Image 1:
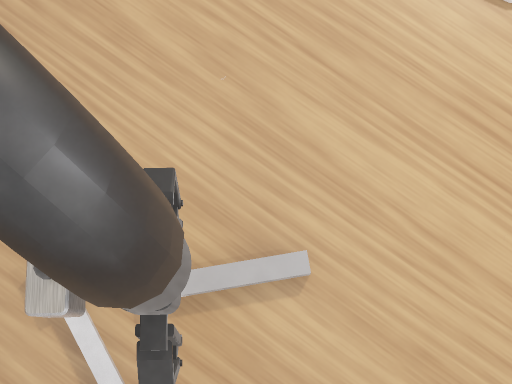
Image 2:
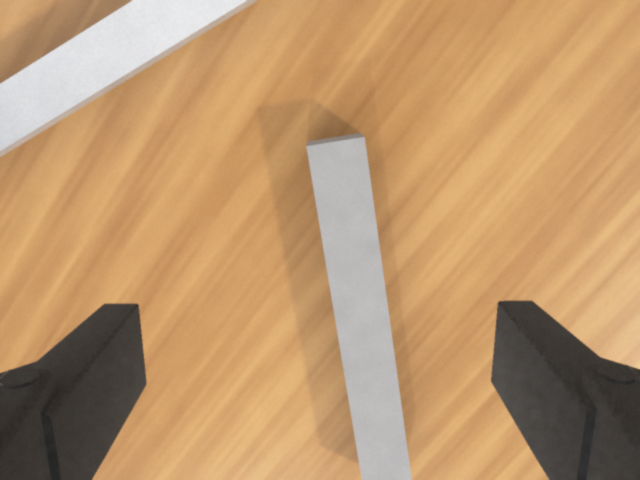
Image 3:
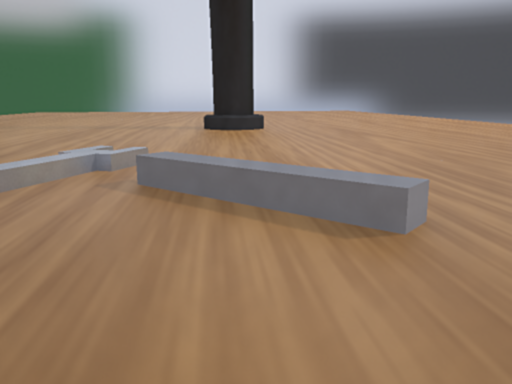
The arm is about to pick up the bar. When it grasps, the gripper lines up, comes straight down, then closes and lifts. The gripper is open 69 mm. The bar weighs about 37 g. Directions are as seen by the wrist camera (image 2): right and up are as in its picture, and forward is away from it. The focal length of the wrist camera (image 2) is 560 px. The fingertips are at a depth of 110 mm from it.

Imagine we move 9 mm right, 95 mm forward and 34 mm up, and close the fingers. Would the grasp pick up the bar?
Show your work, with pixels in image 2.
Open fingertips: (248, 204) and (436, 203)
Their height above the table: 3 mm
Way in: clear.
The fingers overlap it by 12 mm from their tips.
Width at the pads: 21 mm
Once gripped, the pads press on it head-on.
Weight: about 37 g
Center of mass: (362, 321), 45 mm horizontally from the middle of where it's gripped
The pads can hold that.
Answer: Yes.

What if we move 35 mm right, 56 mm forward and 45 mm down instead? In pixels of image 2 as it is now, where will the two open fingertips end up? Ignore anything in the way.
(320, 462) and (553, 460)

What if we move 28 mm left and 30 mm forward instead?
(69, 322) and (345, 320)

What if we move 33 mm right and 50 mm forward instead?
(313, 312) and (554, 310)

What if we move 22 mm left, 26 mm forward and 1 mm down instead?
(86, 329) and (371, 327)

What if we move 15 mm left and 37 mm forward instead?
(132, 318) and (394, 316)

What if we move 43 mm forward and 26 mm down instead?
(193, 408) and (444, 406)

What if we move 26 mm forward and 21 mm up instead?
(176, 237) and (461, 235)
